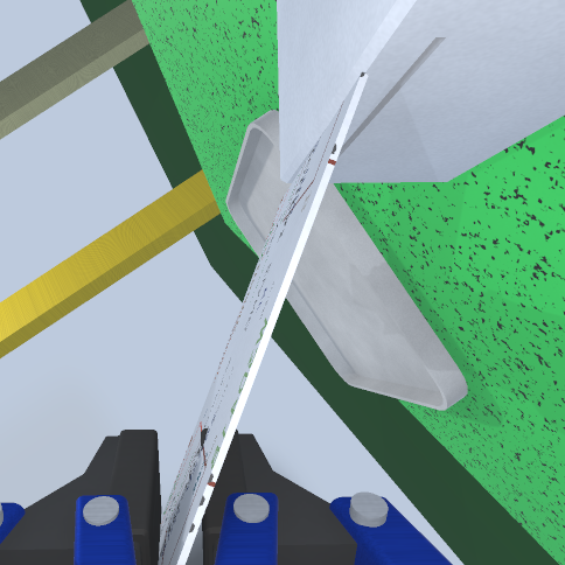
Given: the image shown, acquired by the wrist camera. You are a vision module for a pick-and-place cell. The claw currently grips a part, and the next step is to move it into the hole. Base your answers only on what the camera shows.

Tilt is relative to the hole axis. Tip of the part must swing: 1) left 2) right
1

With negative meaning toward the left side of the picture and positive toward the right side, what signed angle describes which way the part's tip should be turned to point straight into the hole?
-21°

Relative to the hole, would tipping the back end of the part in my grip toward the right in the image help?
Yes

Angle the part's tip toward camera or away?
toward

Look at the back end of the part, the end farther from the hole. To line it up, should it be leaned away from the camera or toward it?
Away

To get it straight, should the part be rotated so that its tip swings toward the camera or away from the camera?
Toward the camera

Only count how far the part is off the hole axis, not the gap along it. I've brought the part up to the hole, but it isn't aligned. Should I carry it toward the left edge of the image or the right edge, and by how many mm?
The right edge, 8.1 mm
